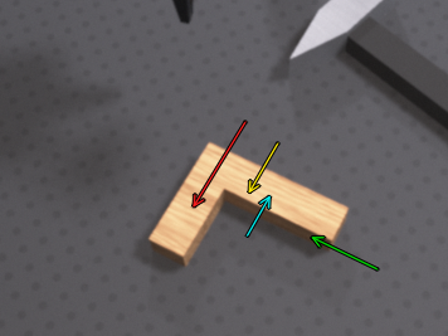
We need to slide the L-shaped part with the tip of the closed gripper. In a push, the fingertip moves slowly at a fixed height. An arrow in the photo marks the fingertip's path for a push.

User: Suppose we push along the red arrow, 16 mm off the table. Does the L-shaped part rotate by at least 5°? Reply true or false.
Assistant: true
